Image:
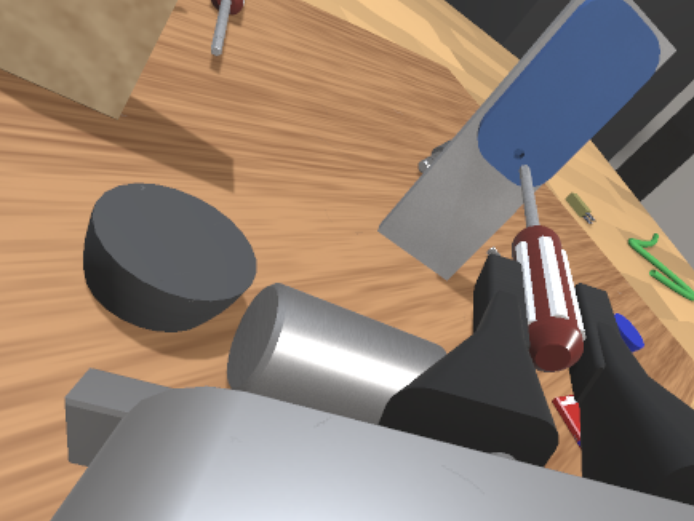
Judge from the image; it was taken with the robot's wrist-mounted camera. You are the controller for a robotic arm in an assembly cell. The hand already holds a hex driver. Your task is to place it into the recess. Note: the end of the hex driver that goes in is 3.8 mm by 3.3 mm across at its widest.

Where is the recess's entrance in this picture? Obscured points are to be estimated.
(518, 154)
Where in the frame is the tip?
(524, 169)
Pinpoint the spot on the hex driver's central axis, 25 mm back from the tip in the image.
(529, 200)
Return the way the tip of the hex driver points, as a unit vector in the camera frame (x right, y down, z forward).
[0.00, -0.58, 0.82]
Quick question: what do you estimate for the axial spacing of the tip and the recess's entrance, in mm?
4.3 mm
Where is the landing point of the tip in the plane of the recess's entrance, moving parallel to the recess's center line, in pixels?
(523, 164)
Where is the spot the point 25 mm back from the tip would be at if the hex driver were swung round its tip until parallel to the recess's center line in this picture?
(529, 200)
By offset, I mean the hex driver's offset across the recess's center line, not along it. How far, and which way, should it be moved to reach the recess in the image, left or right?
1.2 mm left
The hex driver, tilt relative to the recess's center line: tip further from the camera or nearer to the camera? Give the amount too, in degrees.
0.0°
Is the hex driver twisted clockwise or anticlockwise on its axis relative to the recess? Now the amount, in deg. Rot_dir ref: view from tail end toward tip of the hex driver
Hard to tell from this view: probably between 16.0° anticlockwise and 52.0° anticlockwise. A closer look or another angle would help.
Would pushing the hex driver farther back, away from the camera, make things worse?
Yes
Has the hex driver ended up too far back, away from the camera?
Yes
